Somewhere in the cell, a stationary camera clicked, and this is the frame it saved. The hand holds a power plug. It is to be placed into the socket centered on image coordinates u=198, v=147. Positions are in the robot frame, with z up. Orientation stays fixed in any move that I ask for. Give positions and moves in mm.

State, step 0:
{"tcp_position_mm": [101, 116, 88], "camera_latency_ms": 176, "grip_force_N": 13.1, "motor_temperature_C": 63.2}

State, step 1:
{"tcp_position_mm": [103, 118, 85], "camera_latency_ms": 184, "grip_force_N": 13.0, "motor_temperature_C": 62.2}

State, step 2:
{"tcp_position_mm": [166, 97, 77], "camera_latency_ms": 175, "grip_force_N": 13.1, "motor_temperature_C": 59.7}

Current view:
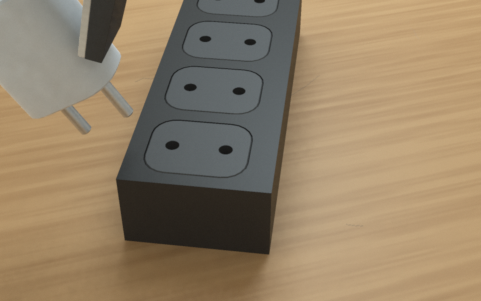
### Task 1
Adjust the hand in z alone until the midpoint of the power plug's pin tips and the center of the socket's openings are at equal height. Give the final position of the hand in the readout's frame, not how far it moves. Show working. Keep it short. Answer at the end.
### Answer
Now at [166, 97, 77]
Move by [0, 0, -6]
x: 166 + 0 = 166
y: 97 + 0 = 97
z: 77 - 6 = 71
=> [166, 97, 71]
